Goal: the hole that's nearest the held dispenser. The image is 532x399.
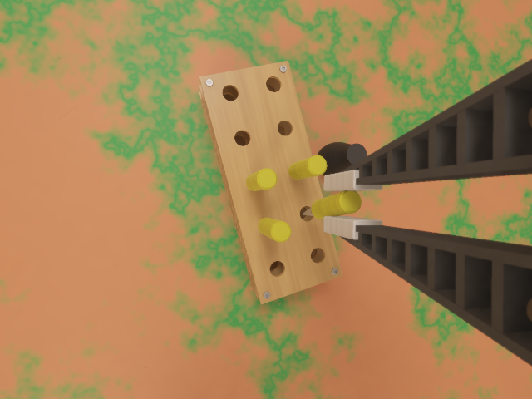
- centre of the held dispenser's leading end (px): (303, 214)
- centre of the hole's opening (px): (307, 213)
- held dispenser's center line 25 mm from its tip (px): (316, 210)
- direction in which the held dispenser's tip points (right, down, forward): [-0.21, 0.14, 0.97]
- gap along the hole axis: 1.5 mm
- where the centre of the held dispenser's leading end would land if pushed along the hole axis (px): (303, 213)
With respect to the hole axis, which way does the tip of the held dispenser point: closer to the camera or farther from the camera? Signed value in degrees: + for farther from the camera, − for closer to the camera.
1
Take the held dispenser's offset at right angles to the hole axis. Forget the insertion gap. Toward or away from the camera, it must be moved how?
Away from the camera
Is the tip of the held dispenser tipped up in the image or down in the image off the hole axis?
down
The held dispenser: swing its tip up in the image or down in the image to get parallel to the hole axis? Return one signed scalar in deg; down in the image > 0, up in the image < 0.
-8
